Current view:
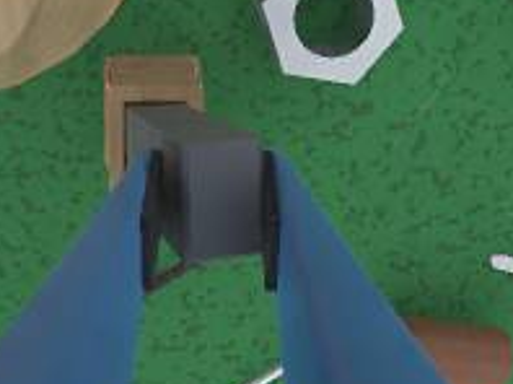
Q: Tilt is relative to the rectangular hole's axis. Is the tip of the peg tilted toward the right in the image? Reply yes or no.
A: no

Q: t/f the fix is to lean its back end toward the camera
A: false
